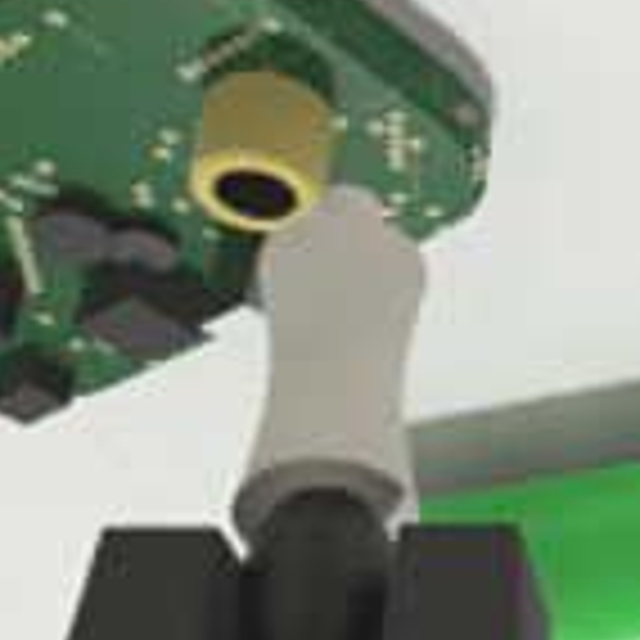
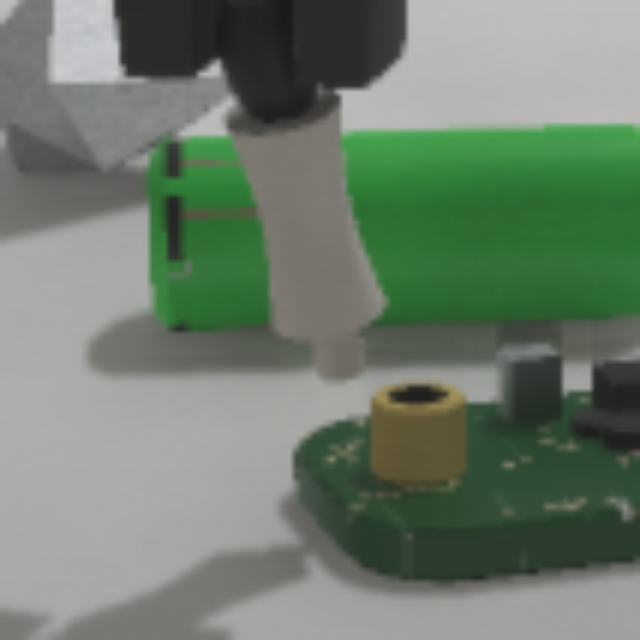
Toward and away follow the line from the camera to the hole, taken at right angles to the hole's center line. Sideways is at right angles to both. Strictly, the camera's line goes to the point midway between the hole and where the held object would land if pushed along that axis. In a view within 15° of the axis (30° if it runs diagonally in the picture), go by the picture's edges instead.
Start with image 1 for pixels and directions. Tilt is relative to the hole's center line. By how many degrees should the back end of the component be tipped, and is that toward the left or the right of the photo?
2.7°, toward the left.
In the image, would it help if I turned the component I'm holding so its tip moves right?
Yes
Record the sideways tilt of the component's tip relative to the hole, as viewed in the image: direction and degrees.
Left, 2.7°
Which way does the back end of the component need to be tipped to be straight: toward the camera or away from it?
The back end needs to be tipped away from the camera.
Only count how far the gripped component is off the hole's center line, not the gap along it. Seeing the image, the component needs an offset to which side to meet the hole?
The left
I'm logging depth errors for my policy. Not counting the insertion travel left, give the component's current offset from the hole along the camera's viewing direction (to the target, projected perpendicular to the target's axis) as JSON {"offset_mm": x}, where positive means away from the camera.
{"offset_mm": -3.8}
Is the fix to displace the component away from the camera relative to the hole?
Yes
